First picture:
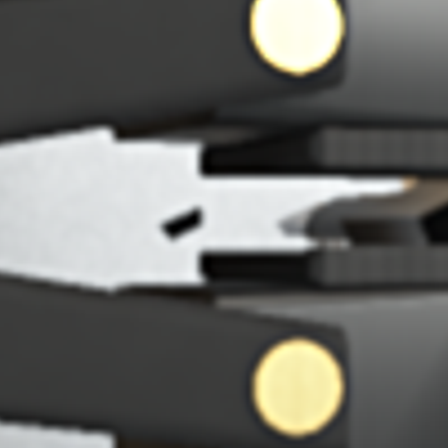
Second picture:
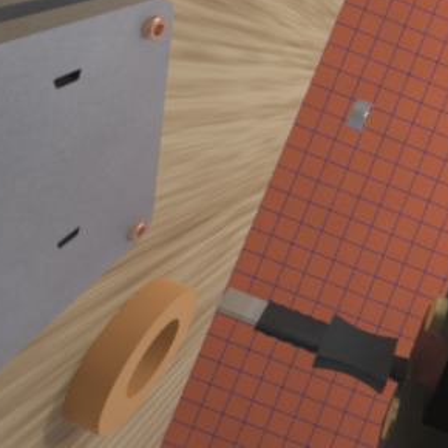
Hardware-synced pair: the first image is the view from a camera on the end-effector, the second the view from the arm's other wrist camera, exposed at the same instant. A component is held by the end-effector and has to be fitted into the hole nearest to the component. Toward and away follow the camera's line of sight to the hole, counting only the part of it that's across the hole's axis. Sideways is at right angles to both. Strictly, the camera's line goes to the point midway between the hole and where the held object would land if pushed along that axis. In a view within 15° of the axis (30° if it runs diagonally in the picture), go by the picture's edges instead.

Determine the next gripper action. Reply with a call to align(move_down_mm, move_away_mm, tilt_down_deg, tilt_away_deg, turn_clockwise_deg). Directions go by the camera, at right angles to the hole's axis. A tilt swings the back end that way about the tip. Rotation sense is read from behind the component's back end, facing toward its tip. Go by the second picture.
align(-0.1, -0.2, 0, 0, 0)
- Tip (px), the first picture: (300, 221)
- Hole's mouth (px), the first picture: (183, 224)
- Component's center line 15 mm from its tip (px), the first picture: (374, 218)
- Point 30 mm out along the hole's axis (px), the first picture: (299, 219)
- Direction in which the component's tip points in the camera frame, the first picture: [-0.51, -0.01, 0.86]
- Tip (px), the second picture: (222, 299)
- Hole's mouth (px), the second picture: (68, 238)
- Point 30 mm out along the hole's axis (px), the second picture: (222, 298)
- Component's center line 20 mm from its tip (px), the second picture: (323, 339)
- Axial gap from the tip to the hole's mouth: 30 mm
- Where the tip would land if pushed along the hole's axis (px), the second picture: (68, 238)
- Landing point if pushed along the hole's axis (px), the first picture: (184, 225)
